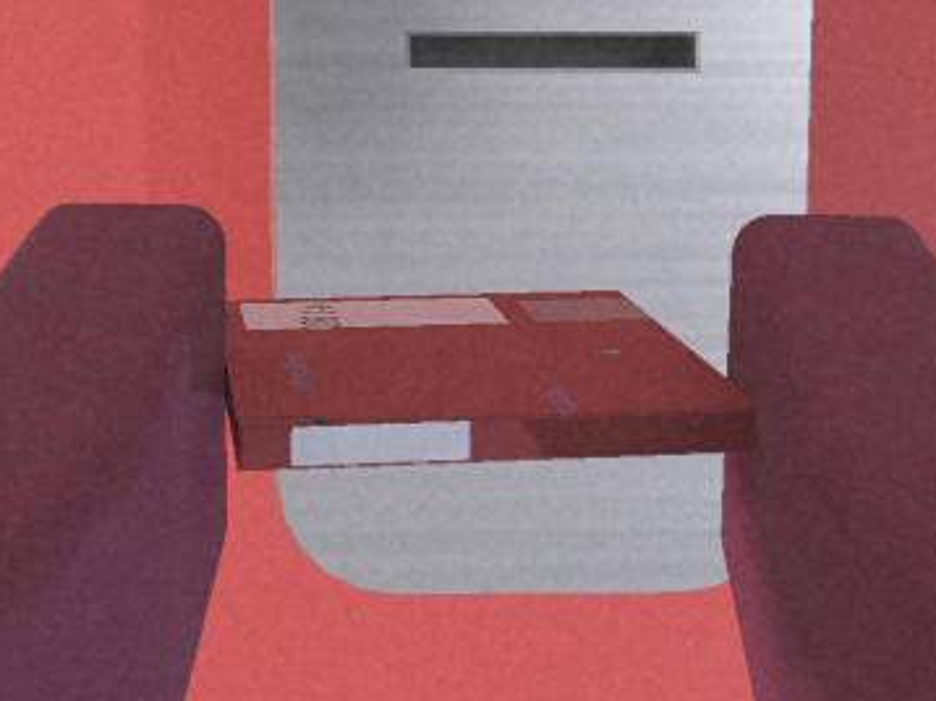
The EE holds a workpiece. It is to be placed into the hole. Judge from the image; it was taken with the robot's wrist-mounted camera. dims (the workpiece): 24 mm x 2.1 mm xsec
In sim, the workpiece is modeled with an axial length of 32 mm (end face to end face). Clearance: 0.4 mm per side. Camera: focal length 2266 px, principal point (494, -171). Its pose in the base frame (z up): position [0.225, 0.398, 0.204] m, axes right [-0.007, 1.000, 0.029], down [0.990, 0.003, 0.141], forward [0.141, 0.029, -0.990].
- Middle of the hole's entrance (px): (553, 52)
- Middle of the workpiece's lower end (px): (418, 312)
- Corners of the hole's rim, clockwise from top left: (410, 36), (696, 36), (695, 68), (410, 68)
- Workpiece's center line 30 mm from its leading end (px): (498, 428)
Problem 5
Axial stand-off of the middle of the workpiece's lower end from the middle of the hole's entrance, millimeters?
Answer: Can't tell exactly from nearly end-on: probably 48 to 69 mm. A look from the side would help.
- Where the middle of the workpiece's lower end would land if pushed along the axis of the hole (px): (421, 56)
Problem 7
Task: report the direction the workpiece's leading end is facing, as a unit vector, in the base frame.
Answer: [0.17, -0.13, -0.98]
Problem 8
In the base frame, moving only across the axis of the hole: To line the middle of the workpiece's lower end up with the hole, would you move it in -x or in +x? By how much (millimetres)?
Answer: -x, 0.4 mm
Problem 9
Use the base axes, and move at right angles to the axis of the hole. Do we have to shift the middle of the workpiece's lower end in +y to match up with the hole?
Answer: Yes
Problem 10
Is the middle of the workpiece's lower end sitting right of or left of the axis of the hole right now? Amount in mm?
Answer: Left, 11.4 mm
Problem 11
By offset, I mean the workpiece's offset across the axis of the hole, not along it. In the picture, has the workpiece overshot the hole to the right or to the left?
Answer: It has overshot to the left.
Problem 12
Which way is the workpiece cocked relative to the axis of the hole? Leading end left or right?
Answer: Left
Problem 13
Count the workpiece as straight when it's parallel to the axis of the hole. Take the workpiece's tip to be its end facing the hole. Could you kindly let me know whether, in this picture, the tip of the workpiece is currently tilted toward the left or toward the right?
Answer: The tip is tilted toward the left.
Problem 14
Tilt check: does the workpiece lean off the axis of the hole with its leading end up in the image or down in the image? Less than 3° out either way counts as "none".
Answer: Down
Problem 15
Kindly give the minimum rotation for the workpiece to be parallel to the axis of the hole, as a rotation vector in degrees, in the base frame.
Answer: [7, 10, 0]
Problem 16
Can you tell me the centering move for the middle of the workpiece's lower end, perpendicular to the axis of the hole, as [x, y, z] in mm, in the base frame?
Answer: [-0.4, 11.4, 0.0]
